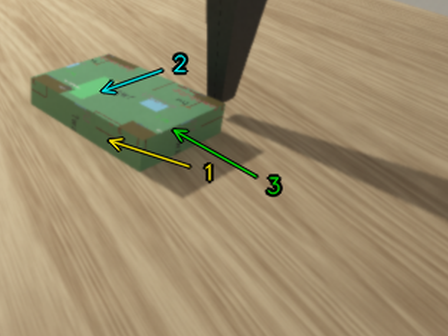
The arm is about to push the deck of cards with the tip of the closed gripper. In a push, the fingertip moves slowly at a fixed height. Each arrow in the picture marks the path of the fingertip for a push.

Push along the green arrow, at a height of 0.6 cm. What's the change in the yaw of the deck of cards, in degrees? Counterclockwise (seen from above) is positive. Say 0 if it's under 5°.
0
